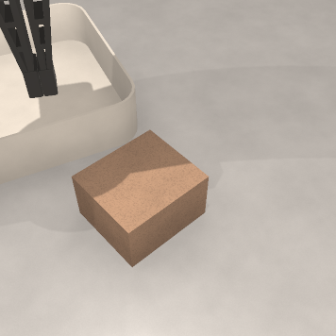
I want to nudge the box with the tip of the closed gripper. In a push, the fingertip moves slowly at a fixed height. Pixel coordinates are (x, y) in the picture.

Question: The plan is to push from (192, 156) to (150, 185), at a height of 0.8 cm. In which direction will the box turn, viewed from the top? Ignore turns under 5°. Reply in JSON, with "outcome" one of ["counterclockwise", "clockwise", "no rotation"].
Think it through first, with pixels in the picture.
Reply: In the picture, it goes mostly left.
The center of mass is at (141, 195). Projected to the push's height, it's at (142, 206).
The push's line passes above the center of mass.
Pushing left, above the center of mass, turns it counterclockwise.
Answer: {"outcome": "counterclockwise"}
